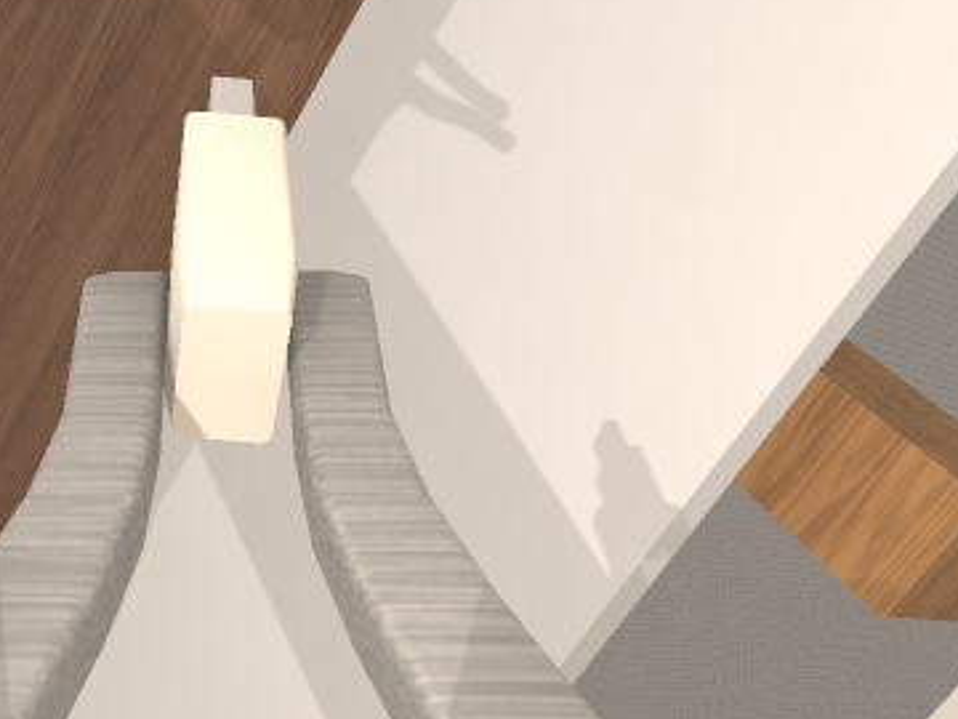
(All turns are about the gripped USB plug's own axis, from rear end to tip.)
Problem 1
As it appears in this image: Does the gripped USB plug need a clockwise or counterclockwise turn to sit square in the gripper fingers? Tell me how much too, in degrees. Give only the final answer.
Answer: 6° counterclockwise
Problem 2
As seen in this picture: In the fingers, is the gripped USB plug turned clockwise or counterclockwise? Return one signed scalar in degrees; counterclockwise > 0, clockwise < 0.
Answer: -6
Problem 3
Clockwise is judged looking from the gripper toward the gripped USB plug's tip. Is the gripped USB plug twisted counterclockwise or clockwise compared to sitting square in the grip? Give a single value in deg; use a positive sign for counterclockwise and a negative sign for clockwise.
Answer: -6
